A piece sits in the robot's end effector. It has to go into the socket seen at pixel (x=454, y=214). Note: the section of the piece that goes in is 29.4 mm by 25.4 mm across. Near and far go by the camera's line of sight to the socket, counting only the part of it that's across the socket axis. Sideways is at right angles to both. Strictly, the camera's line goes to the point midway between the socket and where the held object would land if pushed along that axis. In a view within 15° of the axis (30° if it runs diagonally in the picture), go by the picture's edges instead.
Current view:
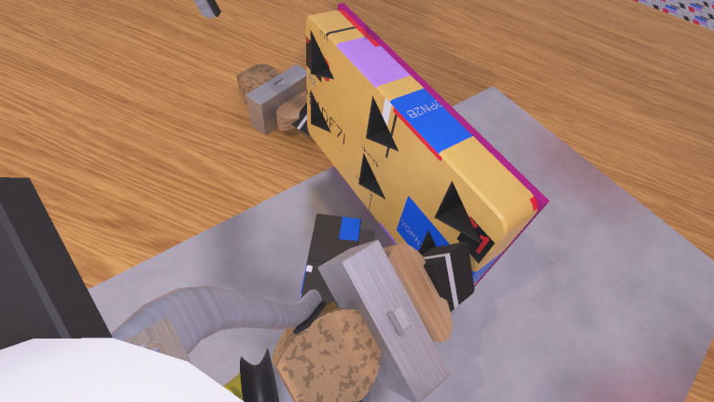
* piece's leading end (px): (458, 259)
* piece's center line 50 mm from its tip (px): (371, 323)
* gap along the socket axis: 8.7 mm
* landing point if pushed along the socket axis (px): (471, 250)
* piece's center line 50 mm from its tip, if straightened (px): (370, 321)
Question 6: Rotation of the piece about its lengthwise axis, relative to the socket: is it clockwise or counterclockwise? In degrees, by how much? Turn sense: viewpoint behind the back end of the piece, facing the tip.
clockwise, 25 degrees
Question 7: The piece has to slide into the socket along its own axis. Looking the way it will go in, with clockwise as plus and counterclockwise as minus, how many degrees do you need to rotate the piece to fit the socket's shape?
-25°
